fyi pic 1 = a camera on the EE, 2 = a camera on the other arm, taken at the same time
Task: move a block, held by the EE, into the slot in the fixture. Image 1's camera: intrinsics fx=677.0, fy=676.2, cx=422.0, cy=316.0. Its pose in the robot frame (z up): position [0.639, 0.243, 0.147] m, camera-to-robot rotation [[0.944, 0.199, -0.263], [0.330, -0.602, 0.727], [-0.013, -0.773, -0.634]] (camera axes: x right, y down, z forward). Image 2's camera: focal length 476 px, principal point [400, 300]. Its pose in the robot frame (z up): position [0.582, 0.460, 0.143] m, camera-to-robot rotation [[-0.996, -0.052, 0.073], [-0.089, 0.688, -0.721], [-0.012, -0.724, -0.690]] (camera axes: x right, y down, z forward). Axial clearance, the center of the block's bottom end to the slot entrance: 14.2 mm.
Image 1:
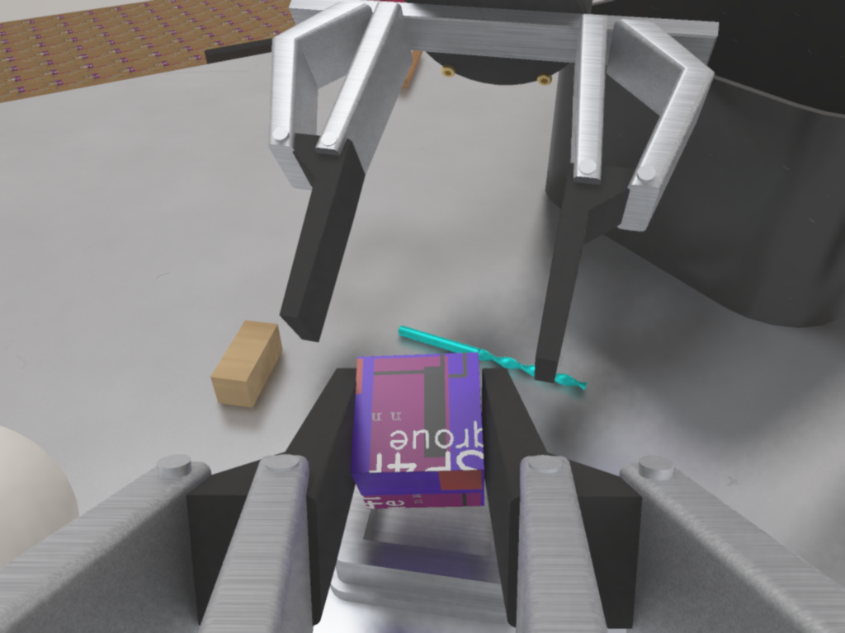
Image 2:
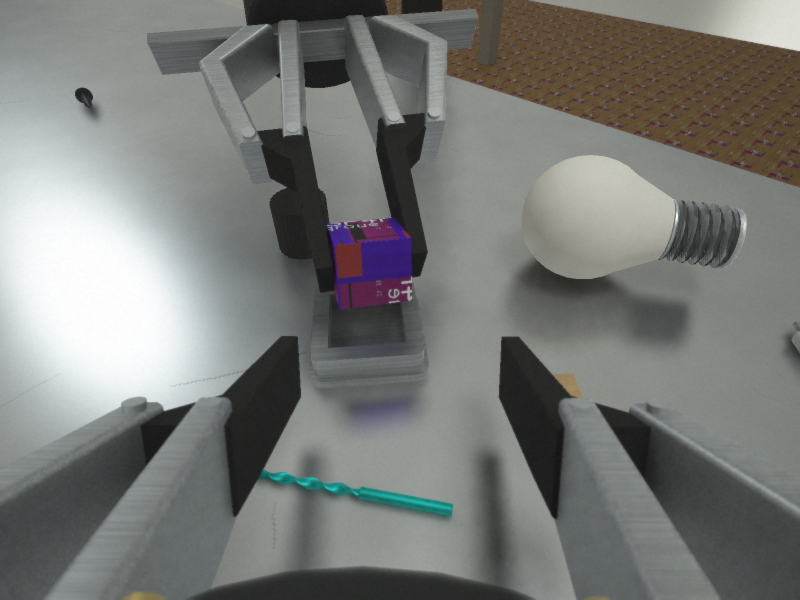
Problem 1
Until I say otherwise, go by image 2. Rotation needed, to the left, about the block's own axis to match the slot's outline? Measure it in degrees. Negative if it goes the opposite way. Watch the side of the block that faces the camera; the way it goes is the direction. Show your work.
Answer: Across its bottom, its midline runs from [335, 294] to [403, 286]
Matched to the slot, that would run from [335, 292] to [404, 288]
So it's rolled about 8° to the right
Answer: 8
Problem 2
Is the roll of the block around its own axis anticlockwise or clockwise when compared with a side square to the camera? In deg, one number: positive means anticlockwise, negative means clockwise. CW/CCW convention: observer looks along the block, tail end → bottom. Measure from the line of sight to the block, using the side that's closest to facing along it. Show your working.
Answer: Across its bottom, its midline runs from [335, 294] to [403, 286]
Square to the camera, that would run from [335, 292] to [404, 288]
So it's rolled about 8° anticlockwise
Answer: 8
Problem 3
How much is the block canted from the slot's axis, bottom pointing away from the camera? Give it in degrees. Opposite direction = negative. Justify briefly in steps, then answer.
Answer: If it were straight, the block would be seen about 48° from end-on
It's seen about 66° from end-on
Its tail end leans 66 - 48 = 18° further from the camera, so its bottom points nearer to the camera
Answer: -18
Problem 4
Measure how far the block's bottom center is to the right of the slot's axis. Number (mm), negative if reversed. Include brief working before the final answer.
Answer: Bottom at [370, 290], slot at [366, 316]
Gap along the axis ≈ 14.2 mm
Pushed straight in, it lands at [372, 318]
Its miss has a component of 5.9 px to the right
Scale that way ≈ 2.63 px/mm
Offset = 5.9 / 2.63 = 2.2 mm
Answer: 2.2
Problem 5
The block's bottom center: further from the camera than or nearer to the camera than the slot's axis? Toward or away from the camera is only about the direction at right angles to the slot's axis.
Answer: Nearer
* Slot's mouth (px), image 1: [435, 494]
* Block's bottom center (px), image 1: [425, 452]
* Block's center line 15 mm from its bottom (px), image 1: [420, 425]
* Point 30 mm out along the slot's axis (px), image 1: [434, 407]
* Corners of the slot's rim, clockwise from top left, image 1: [388, 441], [499, 454], [490, 556], [362, 539]
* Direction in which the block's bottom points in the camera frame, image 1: [0.08, 0.54, 0.84]
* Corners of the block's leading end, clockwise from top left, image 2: [331, 281], [396, 274], [412, 300], [339, 309]
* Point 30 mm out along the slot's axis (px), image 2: [360, 254]
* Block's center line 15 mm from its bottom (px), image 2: [367, 251]
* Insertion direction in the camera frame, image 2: [0.01, 0.72, 0.69]
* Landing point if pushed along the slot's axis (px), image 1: [426, 490]
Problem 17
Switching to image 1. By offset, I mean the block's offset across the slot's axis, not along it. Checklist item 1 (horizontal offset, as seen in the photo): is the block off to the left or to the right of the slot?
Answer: Left
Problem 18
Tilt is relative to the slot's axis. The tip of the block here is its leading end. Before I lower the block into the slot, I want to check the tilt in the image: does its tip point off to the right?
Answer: Yes
